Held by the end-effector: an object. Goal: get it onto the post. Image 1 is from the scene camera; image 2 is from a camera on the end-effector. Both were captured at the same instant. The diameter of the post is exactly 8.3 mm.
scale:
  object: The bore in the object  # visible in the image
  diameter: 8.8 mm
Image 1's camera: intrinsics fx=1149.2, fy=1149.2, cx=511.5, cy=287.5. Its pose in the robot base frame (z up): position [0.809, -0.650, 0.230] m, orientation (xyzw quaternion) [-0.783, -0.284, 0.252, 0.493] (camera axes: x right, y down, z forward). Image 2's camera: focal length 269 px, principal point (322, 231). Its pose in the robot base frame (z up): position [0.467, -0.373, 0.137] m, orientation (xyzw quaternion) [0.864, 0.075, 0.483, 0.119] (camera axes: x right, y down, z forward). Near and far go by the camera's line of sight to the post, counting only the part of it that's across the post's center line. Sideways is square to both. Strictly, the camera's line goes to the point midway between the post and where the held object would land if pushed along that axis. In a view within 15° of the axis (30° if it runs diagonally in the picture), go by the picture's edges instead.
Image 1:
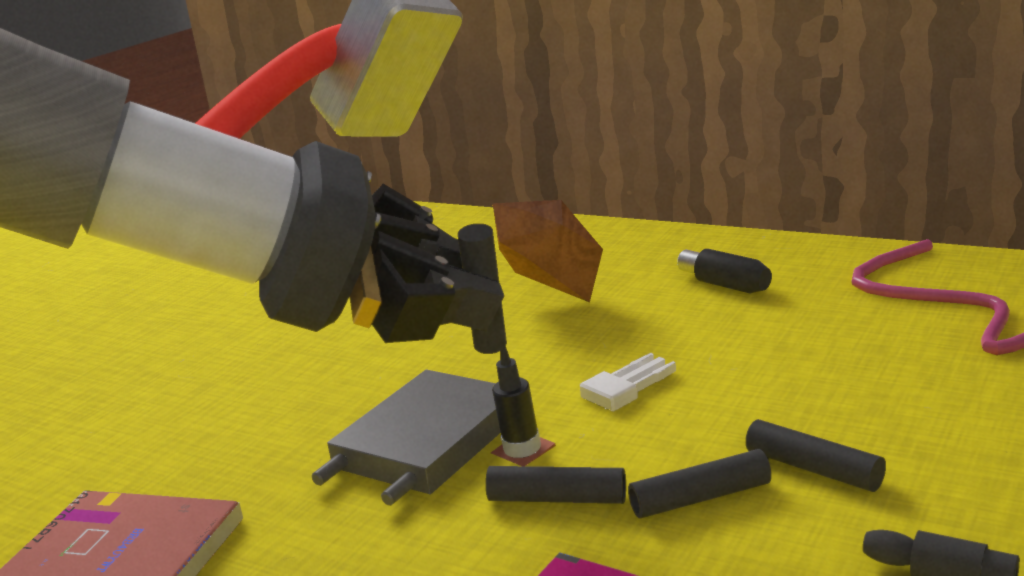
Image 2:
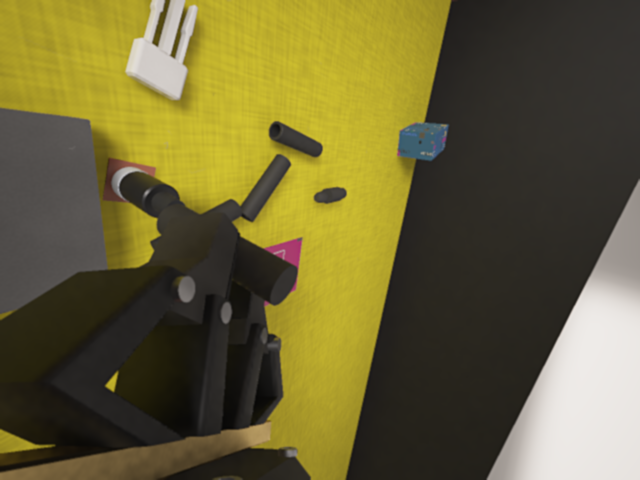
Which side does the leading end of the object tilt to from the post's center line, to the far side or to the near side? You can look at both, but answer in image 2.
near side
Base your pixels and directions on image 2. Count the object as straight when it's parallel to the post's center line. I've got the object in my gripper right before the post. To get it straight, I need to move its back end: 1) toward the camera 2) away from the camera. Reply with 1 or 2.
1
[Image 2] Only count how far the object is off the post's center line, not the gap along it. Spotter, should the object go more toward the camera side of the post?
No
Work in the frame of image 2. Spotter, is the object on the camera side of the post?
Yes
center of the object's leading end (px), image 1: (490, 344)
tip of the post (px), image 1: (502, 347)
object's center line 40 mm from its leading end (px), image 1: (478, 253)
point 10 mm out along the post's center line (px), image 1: (498, 323)
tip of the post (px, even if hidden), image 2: (185, 215)
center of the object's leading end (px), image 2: (173, 220)
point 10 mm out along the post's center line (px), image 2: (201, 224)
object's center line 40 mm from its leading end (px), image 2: (261, 271)
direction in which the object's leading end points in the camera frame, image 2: [-0.84, -0.39, 0.37]
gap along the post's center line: 1 mm
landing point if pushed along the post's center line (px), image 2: (172, 219)
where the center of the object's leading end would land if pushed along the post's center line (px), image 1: (490, 346)
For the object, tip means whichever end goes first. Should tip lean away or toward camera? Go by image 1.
toward
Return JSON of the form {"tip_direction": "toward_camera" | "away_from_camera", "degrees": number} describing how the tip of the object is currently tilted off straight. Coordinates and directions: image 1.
{"tip_direction": "away_from_camera", "degrees": 7.6}
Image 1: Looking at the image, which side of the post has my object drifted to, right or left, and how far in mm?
Left, 4 mm
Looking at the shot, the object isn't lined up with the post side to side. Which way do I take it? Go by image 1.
Right
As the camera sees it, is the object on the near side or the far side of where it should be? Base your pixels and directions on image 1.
the far side
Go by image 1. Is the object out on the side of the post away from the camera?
Yes
